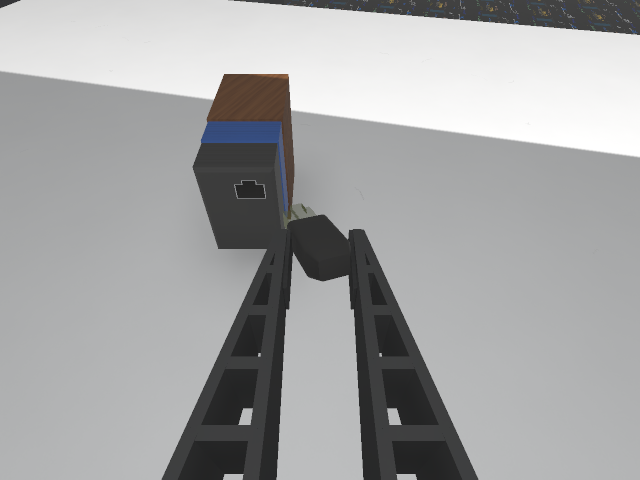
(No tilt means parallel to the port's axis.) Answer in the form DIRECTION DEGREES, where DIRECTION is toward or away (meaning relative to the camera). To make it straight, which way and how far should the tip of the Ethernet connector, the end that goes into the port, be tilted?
toward 24
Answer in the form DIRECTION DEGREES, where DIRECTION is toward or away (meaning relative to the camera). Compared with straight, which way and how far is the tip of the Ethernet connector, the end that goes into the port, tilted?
away 24
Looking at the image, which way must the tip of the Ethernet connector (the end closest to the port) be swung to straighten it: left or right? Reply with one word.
right
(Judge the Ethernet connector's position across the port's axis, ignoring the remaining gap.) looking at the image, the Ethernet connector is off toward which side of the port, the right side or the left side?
the right side
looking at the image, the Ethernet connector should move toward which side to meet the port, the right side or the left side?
the left side
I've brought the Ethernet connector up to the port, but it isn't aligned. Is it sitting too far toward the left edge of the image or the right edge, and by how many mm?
The right edge, 21 mm
